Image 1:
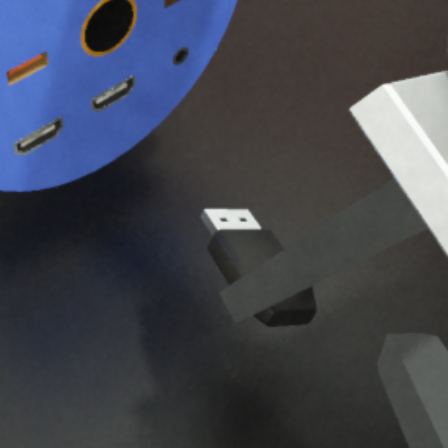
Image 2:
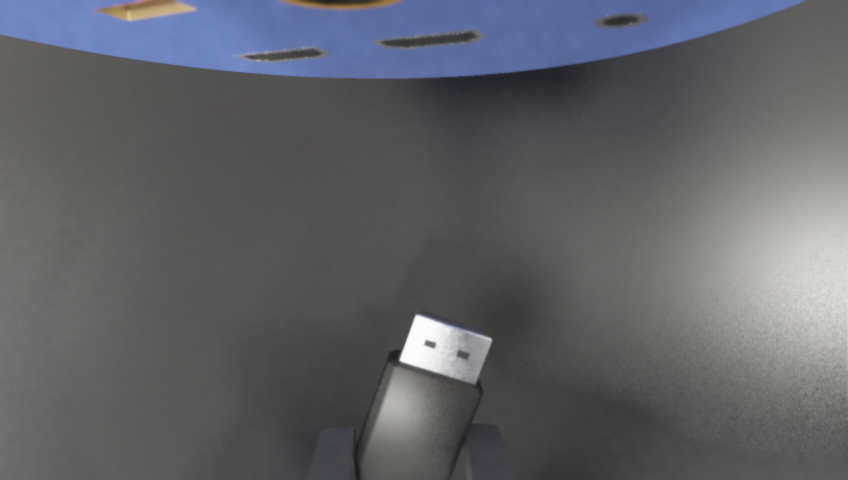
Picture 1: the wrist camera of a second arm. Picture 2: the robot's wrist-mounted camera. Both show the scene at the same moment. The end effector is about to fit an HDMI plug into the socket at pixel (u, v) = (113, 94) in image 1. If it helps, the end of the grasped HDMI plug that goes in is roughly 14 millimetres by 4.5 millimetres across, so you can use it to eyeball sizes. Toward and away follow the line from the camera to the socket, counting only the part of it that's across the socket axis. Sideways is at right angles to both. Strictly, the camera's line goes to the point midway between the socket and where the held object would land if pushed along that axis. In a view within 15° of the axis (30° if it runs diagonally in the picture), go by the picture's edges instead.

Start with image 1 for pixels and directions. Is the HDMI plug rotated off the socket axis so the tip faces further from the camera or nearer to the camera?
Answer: further
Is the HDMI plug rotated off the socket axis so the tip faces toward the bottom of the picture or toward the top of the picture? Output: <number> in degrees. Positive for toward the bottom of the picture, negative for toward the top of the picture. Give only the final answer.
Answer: -11
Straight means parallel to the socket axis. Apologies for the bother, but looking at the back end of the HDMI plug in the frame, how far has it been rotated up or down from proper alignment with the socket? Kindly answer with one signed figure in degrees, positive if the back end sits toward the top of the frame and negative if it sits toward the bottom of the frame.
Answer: -11°
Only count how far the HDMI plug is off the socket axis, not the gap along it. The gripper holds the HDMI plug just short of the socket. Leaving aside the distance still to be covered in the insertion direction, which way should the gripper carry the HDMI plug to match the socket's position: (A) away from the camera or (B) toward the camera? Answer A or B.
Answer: B
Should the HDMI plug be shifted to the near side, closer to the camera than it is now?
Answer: Yes
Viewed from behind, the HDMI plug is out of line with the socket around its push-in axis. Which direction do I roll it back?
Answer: Counterclockwise
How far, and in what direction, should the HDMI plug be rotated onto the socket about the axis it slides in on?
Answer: 26 degrees counterclockwise
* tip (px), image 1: [222, 215]
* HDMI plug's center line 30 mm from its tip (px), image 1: [281, 301]
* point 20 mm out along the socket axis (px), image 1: [157, 133]
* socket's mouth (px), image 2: [430, 40]
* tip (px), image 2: [453, 323]
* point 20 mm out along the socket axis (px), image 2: [428, 177]
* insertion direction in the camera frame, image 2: [0.01, -0.99, -0.13]
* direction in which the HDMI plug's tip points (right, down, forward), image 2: [0.33, -0.94, -0.12]
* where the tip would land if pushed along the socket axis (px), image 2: [457, 55]
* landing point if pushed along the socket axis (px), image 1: [116, 119]
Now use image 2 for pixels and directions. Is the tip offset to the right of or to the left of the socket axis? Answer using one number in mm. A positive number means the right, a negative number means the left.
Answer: 4.3
